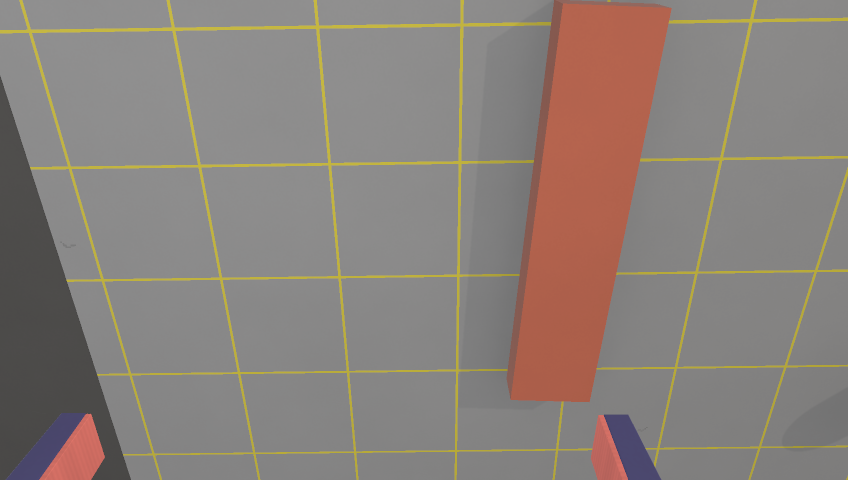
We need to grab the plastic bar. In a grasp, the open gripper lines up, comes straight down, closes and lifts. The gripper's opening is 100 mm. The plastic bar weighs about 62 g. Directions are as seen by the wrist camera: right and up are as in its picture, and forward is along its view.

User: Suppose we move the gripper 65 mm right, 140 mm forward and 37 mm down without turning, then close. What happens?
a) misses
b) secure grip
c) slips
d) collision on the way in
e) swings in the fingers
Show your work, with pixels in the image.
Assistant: Open fingertips: (423, 415) and (653, 416)
Their height above the table: 8 mm
Way in: clear.
Between the pads: nothing. They close 7 mm to the side of it.
Answer: a

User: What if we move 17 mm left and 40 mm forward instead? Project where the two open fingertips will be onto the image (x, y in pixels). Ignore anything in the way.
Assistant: (117, 386) and (489, 387)

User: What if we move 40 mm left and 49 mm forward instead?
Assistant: (53, 379) and (405, 379)

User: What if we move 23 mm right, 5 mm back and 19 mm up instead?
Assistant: (203, 345) and (719, 347)

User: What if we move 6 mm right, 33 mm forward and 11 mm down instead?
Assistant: (192, 436) and (583, 437)

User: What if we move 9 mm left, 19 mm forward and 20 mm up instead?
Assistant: (105, 324) and (532, 326)
